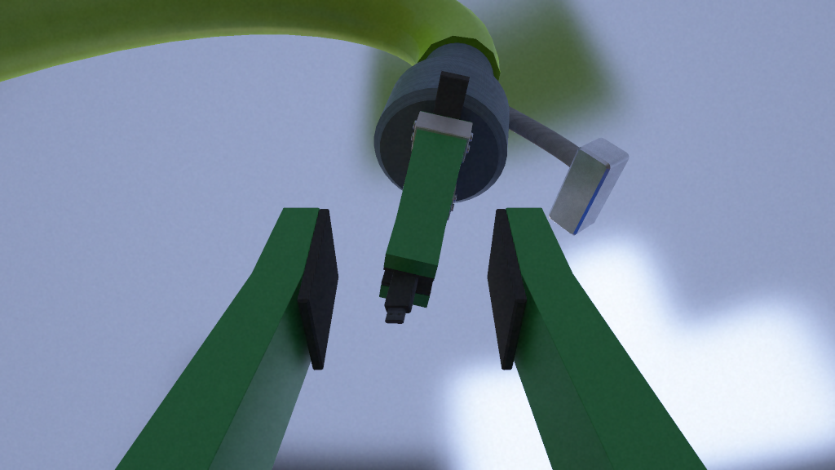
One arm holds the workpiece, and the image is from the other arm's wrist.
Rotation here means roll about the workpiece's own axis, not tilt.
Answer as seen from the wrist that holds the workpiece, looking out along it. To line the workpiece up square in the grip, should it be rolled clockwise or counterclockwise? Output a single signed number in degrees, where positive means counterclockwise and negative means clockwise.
+18.8

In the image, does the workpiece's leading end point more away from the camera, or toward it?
Toward
